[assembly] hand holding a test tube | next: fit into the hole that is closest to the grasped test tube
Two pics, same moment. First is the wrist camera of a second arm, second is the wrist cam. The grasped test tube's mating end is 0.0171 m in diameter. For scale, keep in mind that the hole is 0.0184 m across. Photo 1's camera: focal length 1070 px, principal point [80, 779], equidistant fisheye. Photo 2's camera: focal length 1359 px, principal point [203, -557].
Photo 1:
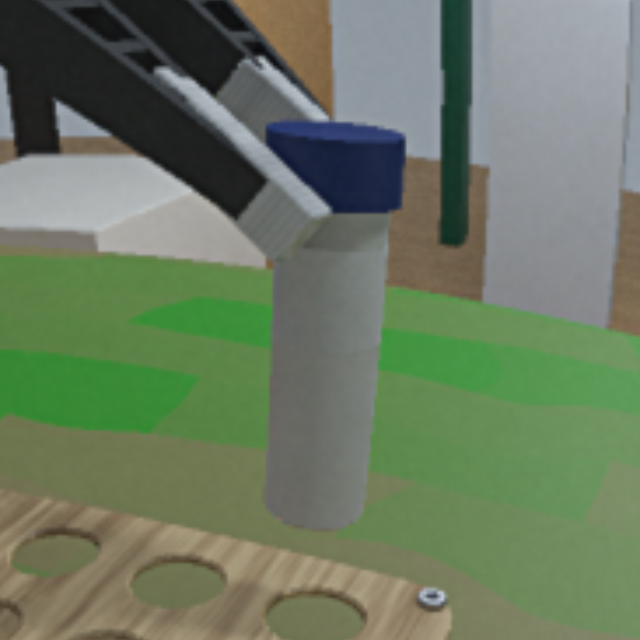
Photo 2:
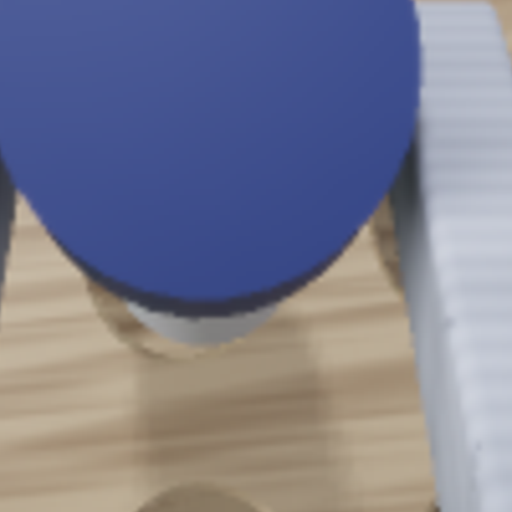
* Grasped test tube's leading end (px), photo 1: [313, 509]
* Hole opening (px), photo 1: [314, 615]
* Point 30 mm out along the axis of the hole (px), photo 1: [318, 469]
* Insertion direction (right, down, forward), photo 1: [0.10, 0.73, 0.68]
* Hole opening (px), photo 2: [181, 244]
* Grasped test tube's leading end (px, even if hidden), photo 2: [203, 226]
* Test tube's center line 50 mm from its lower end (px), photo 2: [203, 106]
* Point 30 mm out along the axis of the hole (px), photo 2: [189, 217]
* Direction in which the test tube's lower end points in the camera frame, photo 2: [0.00, 0.60, 0.80]
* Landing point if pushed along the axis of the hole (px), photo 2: [194, 245]
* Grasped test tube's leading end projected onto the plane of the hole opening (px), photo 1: [310, 618]
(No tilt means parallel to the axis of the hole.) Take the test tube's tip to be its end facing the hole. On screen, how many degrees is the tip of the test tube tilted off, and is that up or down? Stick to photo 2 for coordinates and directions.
3°, down
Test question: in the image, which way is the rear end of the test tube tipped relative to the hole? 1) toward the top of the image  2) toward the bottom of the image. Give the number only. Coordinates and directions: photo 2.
1
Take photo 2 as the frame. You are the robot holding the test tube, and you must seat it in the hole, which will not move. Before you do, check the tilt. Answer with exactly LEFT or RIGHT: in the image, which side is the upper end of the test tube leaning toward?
LEFT
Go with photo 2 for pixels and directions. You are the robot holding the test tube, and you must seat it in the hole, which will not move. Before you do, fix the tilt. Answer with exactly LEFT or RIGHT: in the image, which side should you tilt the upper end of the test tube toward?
RIGHT
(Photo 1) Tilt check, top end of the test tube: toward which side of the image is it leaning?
Right
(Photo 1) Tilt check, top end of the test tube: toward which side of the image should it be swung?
Left
